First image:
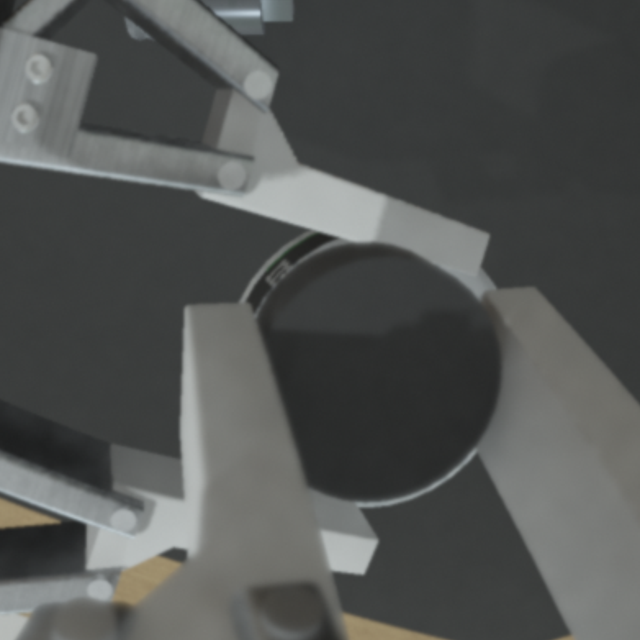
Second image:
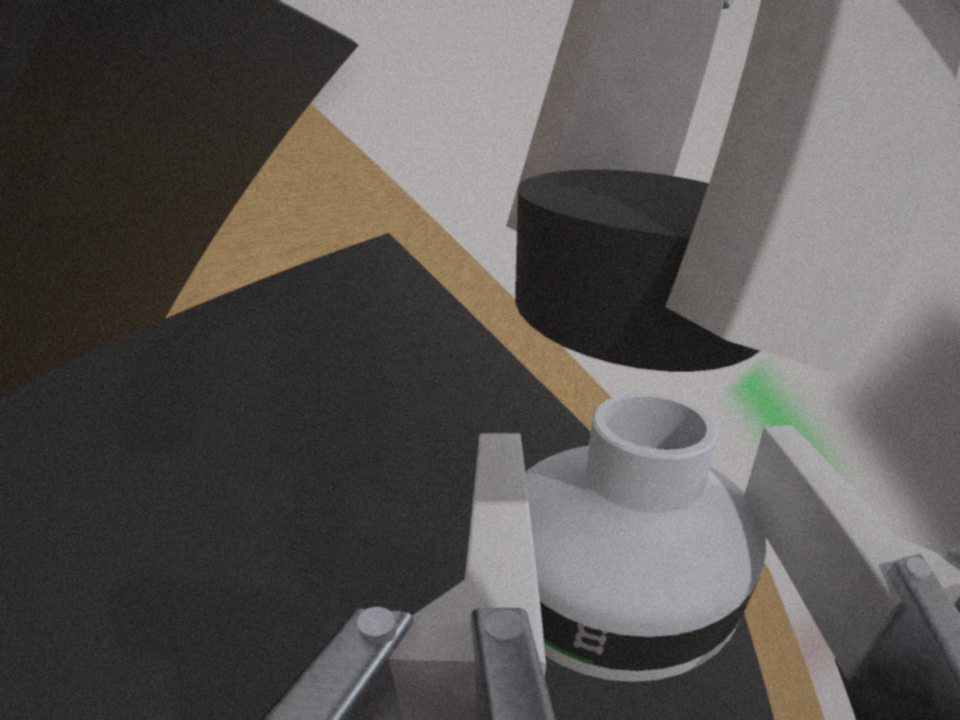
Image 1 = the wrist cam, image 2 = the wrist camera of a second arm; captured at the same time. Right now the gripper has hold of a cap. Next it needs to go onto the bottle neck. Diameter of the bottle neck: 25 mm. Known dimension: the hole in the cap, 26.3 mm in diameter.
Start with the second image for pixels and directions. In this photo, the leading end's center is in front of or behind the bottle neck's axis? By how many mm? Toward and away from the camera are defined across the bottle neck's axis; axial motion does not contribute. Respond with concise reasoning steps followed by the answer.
The second image: leading end at (643, 305), bottle neck at (655, 421)
The first image: leading end at (361, 355), bottle neck at (427, 418)
Let g be the gap along the axis, d the offset away from the second image's camera, and s the offset to the right in the second image
s ≈ -4.1 mm
In the second image it looks 12.9 mm out along the axis: 0.88 g + 0.48 d + 0.01 s = 12.9
In the first image it looks -12.0 mm out along the axis: 0.51 g + 0.86 d + 0.11 s = -12.0
Solving: g = 32.6 mm, d = -32.7 mm
=> In front, 32.7 mm
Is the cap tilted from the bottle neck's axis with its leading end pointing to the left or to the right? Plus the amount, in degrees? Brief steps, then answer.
Leading end at (643, 305)
10 mm back along its center line: (654, 222)
If it were straight, that would be at (651, 220)
The difference has a component of 3.5 px to the right
At about 9.0 px/mm, that's 3.5 / 9.0 = 0.4 mm
Its tail end leans asin(0.4 / 10) = 2° that way, so its leading end points to the left
=> Left, 2°
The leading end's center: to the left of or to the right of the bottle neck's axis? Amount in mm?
Left, 4.1 mm
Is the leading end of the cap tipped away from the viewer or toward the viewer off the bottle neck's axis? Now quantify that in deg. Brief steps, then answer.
If it were straight, the cap would be seen about 73° from end-on
It's seen about 67° from end-on
Its tail end leans 73 - 67 = 6° toward the viewer, so its leading end points away from the viewer
=> Away, 6°
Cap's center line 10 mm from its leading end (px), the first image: (376, 377)
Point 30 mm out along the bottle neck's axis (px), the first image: (497, 488)
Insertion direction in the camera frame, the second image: [0.00, 0.92, 0.40]
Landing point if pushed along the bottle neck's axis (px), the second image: (612, 524)
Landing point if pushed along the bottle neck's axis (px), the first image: (303, 298)
